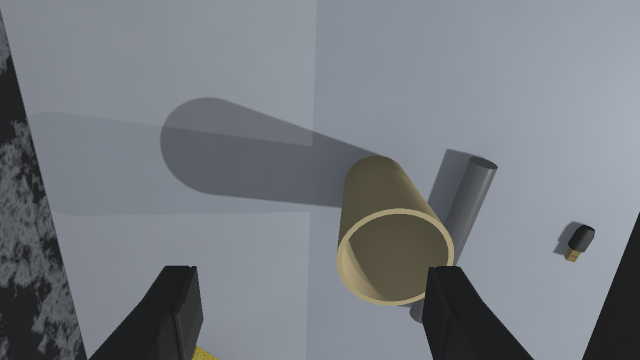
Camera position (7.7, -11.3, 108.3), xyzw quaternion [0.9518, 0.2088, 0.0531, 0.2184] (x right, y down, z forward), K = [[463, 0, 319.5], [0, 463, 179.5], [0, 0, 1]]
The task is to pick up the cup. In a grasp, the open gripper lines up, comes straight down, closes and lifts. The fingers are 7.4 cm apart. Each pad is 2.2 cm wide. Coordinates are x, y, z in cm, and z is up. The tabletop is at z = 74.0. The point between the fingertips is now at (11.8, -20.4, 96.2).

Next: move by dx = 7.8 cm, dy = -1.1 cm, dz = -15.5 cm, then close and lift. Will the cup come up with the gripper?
No.

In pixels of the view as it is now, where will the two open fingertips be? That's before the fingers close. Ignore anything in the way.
(357, 191) and (467, 191)

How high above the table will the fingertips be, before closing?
6.6 cm

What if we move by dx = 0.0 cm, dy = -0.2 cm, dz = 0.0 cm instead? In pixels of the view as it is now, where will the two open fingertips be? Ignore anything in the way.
(198, 297) and (422, 297)

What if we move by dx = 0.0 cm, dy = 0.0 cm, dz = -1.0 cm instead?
(206, 274) and (418, 274)
